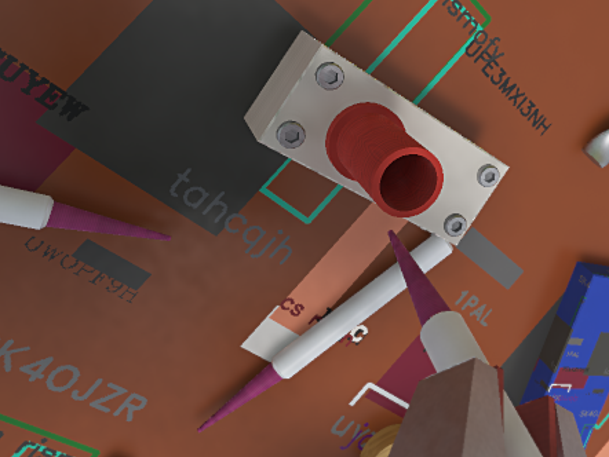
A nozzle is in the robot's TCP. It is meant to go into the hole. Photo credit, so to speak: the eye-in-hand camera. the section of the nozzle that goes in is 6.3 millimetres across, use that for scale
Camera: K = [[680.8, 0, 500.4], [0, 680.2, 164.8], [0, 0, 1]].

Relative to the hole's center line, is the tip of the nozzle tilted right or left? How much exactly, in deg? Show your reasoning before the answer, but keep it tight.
Tip at (390, 232)
30 mm back along its center line: (444, 333)
If it were straight, that would be at (448, 302)
The difference has a component of 3.6 px left
At about 5.45 px/mm, that's 3.6 / 5.45 = 0.7 mm
Its back end leans asin(0.7 / 30) = 1° that way, so its tip points right
Answer: 1 degree right
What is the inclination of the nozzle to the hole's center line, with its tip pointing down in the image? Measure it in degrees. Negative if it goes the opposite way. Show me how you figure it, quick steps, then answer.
Tip at (390, 232)
30 mm back along its center line: (444, 333)
If it were straight, that would be at (448, 302)
The difference has a component of 32.4 px down in the image
At about 4.83 px/mm, that's 32.4 / 4.83 = 6.7 mm
Its back end leans asin(6.7 / 30) = 13° that way, so its tip points up in the image
Answer: -13
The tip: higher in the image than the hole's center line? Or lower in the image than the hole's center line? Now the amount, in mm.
6.3 mm lower
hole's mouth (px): (409, 183)
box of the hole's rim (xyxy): [379, 154, 437, 211]
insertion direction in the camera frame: [-0.47, -0.32, 0.82]
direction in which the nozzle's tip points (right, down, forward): [-0.44, -0.53, 0.73]
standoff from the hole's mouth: 9.0 mm
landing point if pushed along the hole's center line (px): (376, 215)
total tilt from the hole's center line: 13 degrees
